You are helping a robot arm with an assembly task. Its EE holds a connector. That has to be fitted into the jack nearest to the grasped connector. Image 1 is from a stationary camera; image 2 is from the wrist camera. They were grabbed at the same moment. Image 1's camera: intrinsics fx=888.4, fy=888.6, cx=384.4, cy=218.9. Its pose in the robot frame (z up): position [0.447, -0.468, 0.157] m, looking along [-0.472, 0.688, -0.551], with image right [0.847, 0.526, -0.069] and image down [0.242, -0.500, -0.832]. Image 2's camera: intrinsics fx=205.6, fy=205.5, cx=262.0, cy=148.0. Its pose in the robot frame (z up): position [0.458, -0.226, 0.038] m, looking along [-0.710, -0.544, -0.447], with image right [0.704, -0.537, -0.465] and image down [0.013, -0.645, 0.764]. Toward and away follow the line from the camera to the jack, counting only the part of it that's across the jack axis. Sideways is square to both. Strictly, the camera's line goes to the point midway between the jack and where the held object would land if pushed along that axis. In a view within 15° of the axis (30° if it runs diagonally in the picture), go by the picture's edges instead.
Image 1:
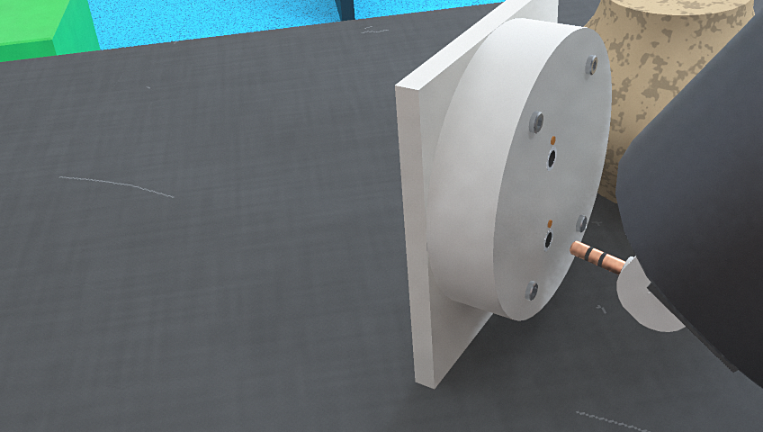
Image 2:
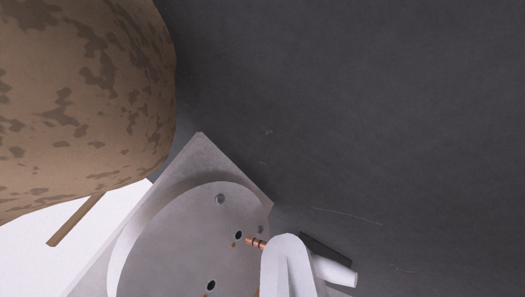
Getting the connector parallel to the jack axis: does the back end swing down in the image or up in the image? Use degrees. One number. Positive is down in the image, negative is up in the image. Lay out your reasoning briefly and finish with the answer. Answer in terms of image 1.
Tip at (572, 246)
10 mm back along its center line: (610, 263)
If it were straight, that would be at (612, 257)
The difference has a component of 6.0 px down in the image
At about 4.26 px/mm, that's 6.0 / 4.26 = 1.4 mm
Its back end leans asin(1.4 / 10) = 8° that way, so its tip points up in the image
=> -8

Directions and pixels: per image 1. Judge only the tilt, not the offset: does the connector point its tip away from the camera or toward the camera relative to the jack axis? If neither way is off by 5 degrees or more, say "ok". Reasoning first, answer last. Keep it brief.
Tip at (572, 246)
10 mm back along its center line: (610, 263)
If it were straight, that would be at (612, 257)
The difference has a component of 0.4 px toward the camera
At about 1.04 px/mm, that's 0.4 / 1.04 = 0.4 mm
Its back end leans asin(0.4 / 10) = 2° that way, so its tip points away from the camera
=> ok
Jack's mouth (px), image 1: (548, 240)
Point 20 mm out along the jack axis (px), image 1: (628, 261)
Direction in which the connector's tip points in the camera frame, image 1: [-0.78, -0.37, 0.50]
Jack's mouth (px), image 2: (238, 235)
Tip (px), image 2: (246, 239)
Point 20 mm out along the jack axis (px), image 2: (268, 250)
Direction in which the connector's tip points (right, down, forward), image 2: [-0.80, -0.02, 0.60]
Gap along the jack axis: 6.1 mm
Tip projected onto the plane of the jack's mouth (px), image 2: (238, 235)
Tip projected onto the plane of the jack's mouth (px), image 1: (548, 240)

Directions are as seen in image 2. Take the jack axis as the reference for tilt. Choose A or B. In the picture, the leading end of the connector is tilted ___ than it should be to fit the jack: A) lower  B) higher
A

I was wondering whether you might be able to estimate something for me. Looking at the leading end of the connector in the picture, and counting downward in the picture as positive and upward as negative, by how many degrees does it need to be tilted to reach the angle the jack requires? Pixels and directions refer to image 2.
-5°
